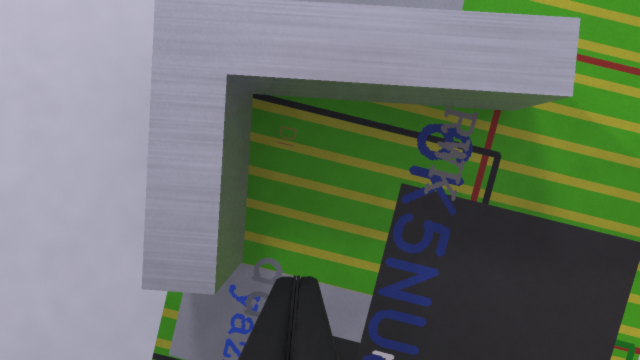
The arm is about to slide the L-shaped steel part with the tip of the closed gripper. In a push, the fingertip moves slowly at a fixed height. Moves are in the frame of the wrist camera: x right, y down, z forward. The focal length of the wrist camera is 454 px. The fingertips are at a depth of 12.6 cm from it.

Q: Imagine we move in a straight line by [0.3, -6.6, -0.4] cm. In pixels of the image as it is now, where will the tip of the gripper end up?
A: [305, 38]

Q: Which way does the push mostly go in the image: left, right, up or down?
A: up

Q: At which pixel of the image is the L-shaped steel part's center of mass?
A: [303, 102]

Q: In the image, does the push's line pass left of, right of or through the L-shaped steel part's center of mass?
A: Through it

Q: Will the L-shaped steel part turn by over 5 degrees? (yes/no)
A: no
